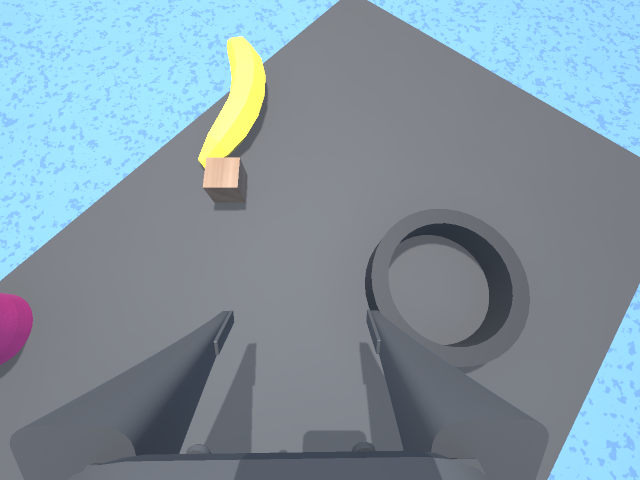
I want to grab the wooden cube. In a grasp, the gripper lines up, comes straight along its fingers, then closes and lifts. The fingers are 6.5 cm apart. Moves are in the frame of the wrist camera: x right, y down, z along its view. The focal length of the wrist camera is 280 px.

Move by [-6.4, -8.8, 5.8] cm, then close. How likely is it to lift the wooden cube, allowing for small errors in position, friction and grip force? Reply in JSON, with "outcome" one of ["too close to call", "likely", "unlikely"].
{"outcome": "likely"}

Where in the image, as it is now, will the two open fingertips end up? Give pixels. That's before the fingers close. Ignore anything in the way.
[167, 167] and [261, 167]

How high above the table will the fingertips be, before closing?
2.1 cm

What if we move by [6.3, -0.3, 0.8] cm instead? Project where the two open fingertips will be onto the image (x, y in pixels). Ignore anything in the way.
[360, 306] and [484, 305]

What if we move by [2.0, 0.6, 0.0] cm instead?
[275, 328] and [407, 327]

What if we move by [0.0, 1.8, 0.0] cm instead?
[233, 352] and [366, 351]

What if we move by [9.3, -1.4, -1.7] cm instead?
[438, 295] and [587, 294]

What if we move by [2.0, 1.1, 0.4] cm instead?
[276, 336] and [405, 335]

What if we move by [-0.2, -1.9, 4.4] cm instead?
[251, 268] and [351, 268]

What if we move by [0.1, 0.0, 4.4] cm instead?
[256, 297] and [356, 297]
